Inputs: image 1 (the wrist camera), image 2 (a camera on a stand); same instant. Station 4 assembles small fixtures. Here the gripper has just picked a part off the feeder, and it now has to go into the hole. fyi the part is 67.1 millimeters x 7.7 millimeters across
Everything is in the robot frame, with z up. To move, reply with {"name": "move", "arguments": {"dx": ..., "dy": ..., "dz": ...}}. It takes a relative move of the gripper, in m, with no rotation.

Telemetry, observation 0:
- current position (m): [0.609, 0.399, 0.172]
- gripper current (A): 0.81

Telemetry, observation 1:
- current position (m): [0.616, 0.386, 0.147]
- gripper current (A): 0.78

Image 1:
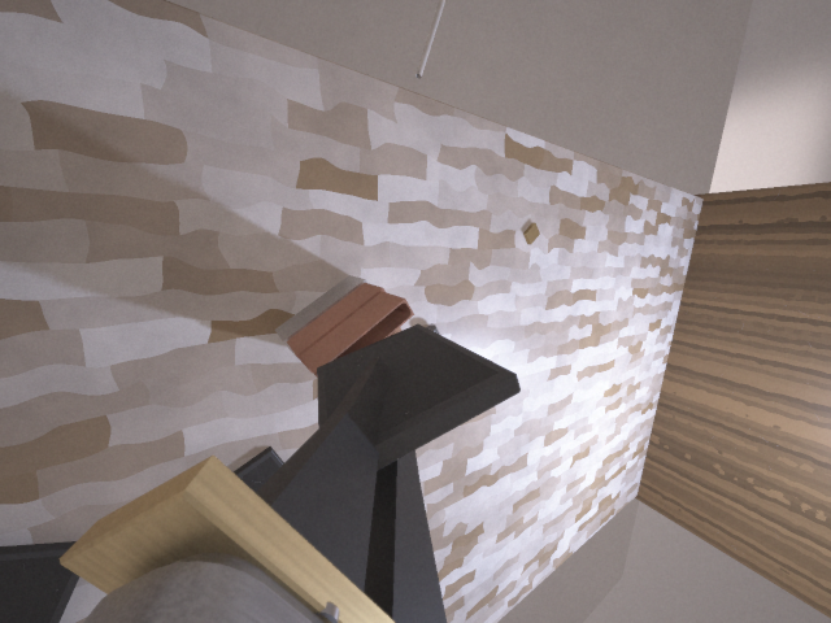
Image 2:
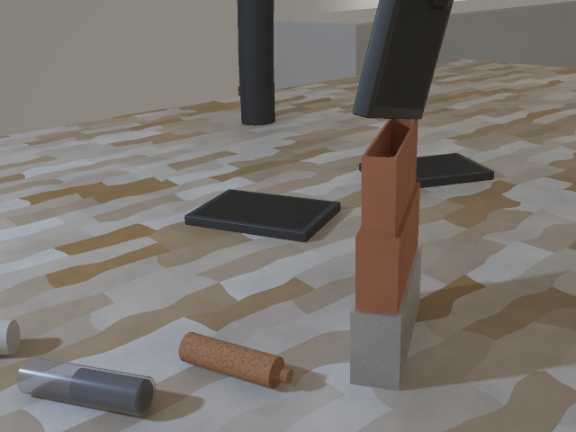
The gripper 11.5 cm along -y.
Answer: {"name": "move", "arguments": {"dx": 0.000, "dy": -0.115, "dz": 0.000}}

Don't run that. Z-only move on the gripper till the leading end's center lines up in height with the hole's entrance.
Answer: {"name": "move", "arguments": {"dx": 0.000, "dy": 0.000, "dz": -0.008}}
